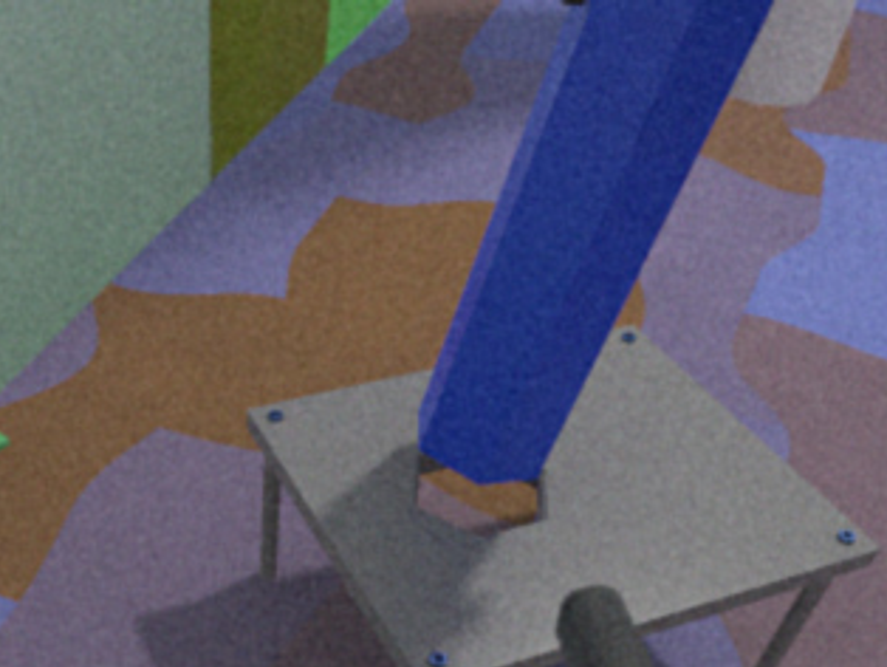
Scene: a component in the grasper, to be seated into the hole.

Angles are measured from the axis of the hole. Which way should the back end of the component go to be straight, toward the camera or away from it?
Toward the camera, by 7°.
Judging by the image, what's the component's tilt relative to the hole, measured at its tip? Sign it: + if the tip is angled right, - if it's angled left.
-9°
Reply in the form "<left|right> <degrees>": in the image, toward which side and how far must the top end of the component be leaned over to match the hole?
left 9
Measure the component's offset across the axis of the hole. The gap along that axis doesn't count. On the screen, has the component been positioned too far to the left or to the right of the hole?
It has been positioned too far to the left.
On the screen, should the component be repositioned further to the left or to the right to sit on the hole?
It should be repositioned further to the right.
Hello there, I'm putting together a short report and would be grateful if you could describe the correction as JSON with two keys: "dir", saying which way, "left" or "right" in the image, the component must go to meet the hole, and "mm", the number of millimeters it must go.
{"dir": "right", "mm": 3.5}
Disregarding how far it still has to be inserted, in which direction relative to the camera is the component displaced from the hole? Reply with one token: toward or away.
away
